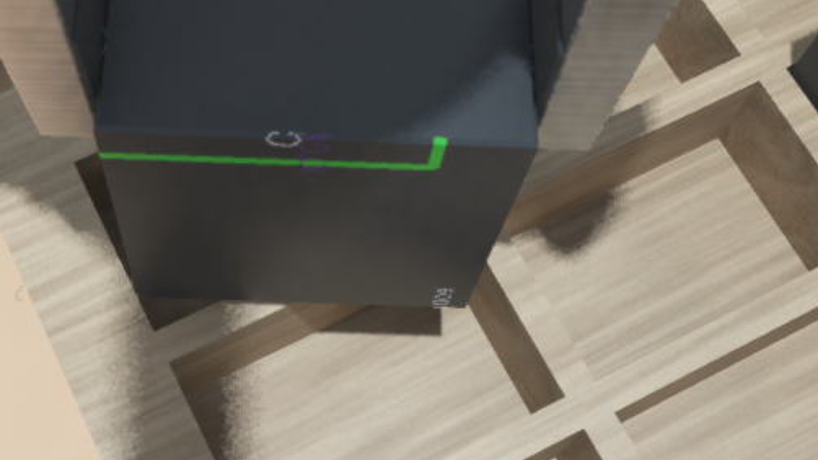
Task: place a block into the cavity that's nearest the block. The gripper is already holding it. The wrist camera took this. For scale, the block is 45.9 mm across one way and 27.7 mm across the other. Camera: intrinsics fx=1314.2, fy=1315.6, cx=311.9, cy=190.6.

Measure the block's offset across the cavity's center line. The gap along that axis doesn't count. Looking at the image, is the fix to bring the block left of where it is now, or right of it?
The fix is to bring it left.
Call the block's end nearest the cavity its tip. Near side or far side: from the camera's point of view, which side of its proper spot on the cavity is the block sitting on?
Near side
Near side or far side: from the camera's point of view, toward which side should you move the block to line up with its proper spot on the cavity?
Far side
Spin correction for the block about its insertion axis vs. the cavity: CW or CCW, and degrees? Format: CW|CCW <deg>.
CCW 28
